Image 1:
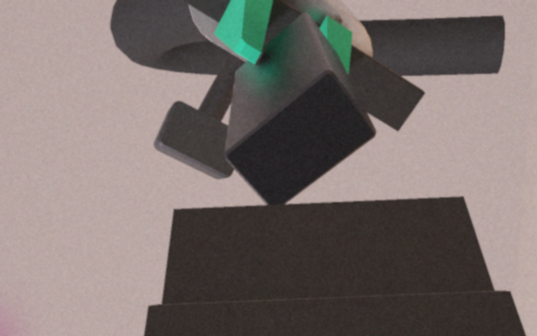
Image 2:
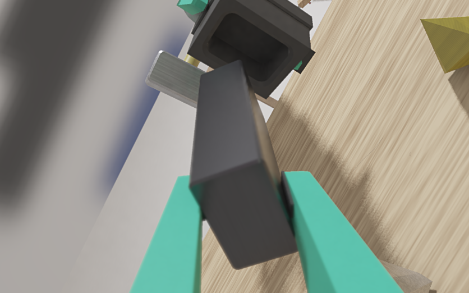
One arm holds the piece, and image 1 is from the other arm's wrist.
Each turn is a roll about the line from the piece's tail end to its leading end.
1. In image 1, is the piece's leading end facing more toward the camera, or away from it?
toward

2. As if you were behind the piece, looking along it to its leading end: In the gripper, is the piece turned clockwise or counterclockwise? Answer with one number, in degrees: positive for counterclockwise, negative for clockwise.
21

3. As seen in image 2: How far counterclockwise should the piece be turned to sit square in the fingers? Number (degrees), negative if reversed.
-21

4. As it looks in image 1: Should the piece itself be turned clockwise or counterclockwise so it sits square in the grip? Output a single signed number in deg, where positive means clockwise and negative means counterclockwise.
-21
